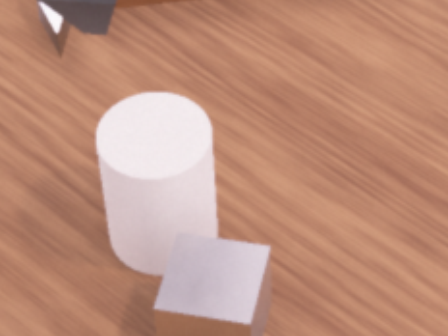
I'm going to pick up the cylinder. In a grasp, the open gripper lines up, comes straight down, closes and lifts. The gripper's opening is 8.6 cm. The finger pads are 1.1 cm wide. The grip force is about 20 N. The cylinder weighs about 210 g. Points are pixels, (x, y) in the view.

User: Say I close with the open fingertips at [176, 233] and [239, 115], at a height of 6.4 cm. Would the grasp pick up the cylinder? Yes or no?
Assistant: No
